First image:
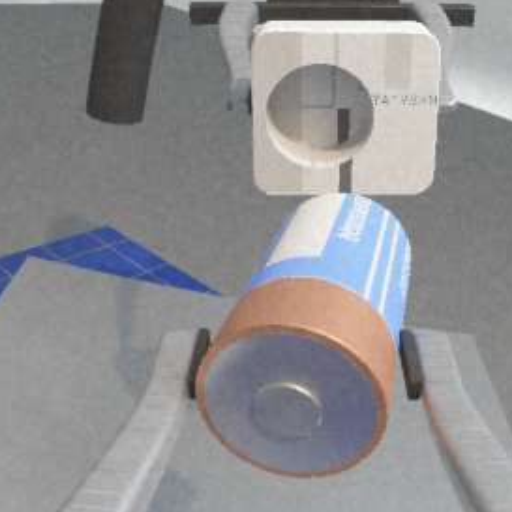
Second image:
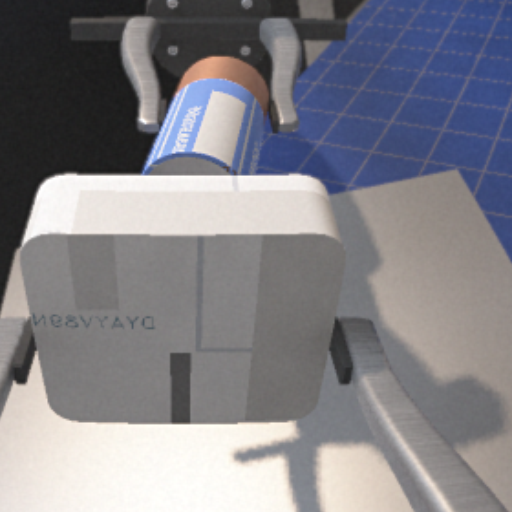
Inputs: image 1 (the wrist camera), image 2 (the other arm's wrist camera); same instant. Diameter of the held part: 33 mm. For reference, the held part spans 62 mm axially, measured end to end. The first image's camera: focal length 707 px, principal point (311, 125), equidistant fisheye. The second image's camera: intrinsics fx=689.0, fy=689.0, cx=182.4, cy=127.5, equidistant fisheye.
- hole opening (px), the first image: (319, 116)
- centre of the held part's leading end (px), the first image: (343, 256)
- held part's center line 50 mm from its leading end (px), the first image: (301, 371)
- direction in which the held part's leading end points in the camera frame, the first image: [0.19, -0.25, 0.95]
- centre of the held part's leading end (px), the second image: (193, 199)
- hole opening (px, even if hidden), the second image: (219, 279)
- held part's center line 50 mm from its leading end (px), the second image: (219, 111)
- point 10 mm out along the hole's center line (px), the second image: (217, 250)
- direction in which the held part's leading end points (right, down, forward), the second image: [-0.20, 0.53, -0.83]
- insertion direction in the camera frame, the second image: [0.00, 0.49, -0.87]
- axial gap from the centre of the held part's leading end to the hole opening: 55.3 mm
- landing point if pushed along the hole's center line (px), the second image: (196, 337)
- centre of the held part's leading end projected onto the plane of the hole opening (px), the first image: (334, 171)
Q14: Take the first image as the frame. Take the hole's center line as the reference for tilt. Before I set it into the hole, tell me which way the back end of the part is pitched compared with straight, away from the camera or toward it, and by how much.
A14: Toward the camera by 5°
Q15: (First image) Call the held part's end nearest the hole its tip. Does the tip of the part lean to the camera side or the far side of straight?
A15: It leans to the far side, by 5°.
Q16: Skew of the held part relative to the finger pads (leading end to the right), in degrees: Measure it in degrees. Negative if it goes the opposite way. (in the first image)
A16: +11
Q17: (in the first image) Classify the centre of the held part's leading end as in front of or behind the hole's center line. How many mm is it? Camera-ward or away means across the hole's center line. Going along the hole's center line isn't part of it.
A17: behind, 18.1 mm
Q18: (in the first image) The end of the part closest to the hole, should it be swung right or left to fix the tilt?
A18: It should be swung left.
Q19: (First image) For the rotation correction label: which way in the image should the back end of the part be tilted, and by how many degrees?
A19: Right, 11°
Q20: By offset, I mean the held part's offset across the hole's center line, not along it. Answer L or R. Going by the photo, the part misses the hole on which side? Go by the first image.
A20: R
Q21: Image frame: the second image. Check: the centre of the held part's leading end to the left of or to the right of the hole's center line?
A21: left
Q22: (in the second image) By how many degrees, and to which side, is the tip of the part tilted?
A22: 11° to the left
